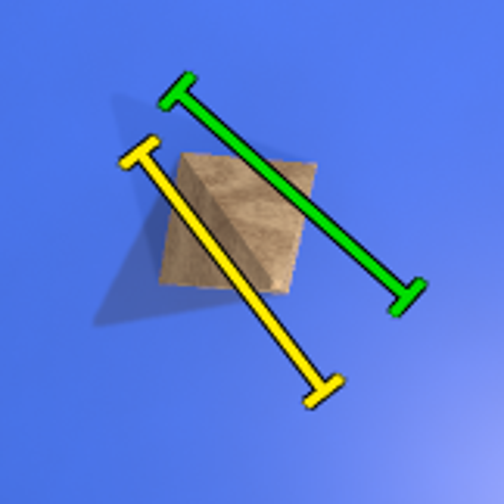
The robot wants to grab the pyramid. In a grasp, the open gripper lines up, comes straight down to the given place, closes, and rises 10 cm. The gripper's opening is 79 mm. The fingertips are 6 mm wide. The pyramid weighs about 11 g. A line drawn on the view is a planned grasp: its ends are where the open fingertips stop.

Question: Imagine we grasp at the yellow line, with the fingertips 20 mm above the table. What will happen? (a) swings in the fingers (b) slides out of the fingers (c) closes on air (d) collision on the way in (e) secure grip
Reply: b
